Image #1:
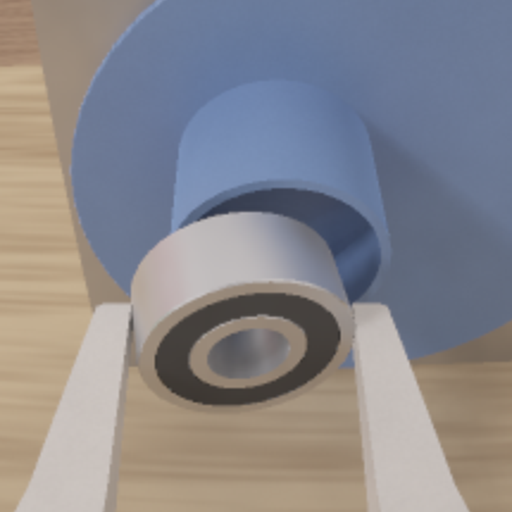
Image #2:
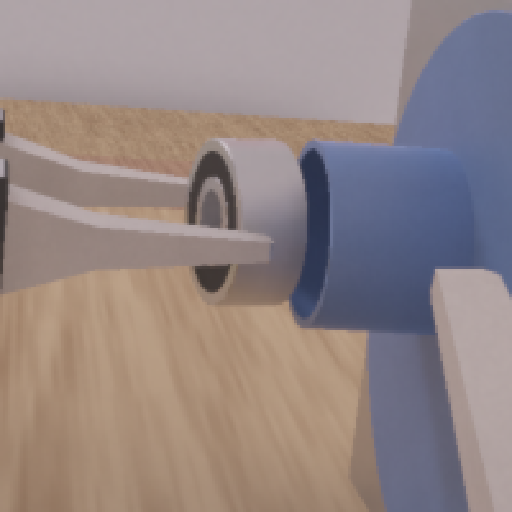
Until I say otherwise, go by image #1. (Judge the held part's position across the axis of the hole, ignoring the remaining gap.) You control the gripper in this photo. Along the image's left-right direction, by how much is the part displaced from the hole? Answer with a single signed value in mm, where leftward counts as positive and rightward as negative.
+8 mm

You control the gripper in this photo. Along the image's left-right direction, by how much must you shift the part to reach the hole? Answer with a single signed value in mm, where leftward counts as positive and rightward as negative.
-8 mm

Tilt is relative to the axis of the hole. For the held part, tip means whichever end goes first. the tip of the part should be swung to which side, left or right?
right

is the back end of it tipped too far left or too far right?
right

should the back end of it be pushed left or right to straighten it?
left
